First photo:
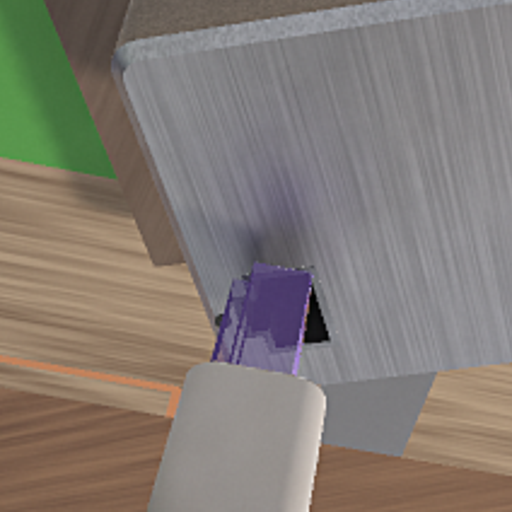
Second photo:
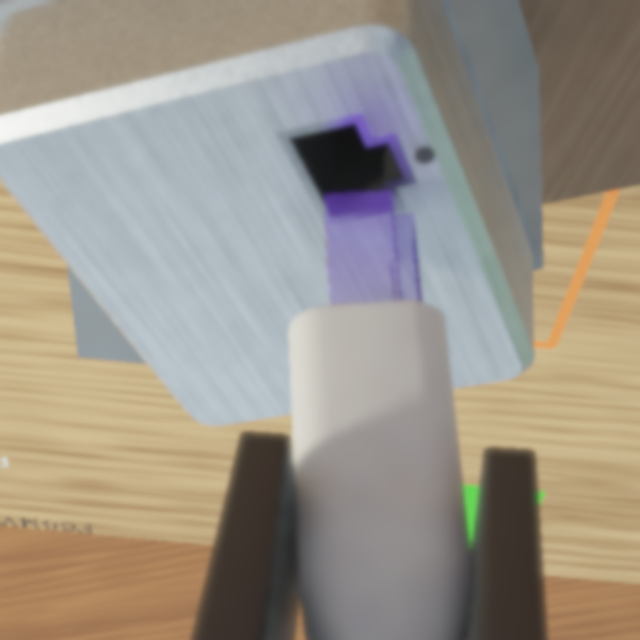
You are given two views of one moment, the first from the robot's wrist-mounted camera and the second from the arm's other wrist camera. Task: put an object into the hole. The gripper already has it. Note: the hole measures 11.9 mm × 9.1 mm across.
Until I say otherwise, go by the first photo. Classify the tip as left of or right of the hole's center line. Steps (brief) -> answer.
Tip at x=279, y=300, hole at x=292, y=311
Gap along the axis ≈ 3.1 mm
Pushed straight in, it lands at x=281, y=279
Its miss has a component of 13.1 px left
Scale that way ≈ 8.53 px/mm
Offset = 13.1 / 8.53 = 1.5 mm
So: Left
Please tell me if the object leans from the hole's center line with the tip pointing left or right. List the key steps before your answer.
Tip at x=279, y=300
20 mm back along its center line: x=243, y=456
If it were straight, that would be at x=264, y=457
The difference has a component of 20.3 px left
At about 10.03 px/mm, that's 20.3 / 10.03 = 2.0 mm
Its back end leans asin(2.0 / 20) = 6° that way, so its tip points right
So: Right
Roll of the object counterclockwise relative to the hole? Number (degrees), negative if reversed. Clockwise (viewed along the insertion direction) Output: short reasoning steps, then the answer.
Across its tip, its midline runs from x=241, y=293 to x=317, y=307
Matched to the hole, that would run from x=243, y=302 to x=316, y=298
So it's rolled about 18° clockwise
So: -18
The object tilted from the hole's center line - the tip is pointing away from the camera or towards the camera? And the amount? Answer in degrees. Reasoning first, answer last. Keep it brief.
Tip at x=279, y=300
20 mm back along its center line: x=243, y=456
If it were straight, that would be at x=264, y=457
The difference has a component of 1.8 px away from the camera
At about 6.24 px/mm, that's 1.8 / 6.24 = 0.3 mm
Its back end leans asin(0.3 / 20) = 1° that way, so its tip points towards the camera
So: Towards, 1°
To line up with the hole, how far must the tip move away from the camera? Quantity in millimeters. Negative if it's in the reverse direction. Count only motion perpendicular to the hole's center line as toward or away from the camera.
5.2
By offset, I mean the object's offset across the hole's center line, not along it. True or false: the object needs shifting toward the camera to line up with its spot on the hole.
False
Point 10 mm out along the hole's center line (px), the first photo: x=285, y=382
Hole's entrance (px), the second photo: x=342, y=171
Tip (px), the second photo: x=358, y=231
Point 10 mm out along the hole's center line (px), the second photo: x=337, y=251
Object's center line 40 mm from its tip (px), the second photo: x=384, y=584
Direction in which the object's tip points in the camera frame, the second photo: [-0.05, -0.87, 0.50]
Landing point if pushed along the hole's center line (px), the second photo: x=360, y=207
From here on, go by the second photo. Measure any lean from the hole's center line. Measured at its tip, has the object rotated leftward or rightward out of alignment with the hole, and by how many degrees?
Leftward, 6°
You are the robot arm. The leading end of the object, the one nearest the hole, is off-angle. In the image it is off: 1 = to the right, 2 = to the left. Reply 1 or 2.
2
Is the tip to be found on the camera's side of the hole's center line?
No
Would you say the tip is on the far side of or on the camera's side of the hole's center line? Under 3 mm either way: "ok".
Far side
